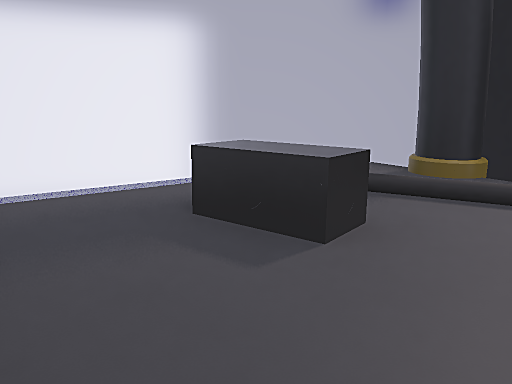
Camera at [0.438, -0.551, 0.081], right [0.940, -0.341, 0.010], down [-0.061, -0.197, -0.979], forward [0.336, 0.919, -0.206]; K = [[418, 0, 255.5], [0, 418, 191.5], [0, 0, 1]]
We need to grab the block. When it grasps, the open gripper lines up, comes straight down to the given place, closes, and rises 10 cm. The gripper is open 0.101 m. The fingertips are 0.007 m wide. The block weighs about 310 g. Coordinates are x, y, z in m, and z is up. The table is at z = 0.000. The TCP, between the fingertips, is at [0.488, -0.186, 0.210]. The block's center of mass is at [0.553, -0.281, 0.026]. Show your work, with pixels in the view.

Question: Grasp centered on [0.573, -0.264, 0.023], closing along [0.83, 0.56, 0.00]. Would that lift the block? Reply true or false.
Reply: Open fingertips: [253, 192] and [322, 173]
Their height above the table: 0.023 m
Way in: a finger hits the block at [257, 150].
Answer: false
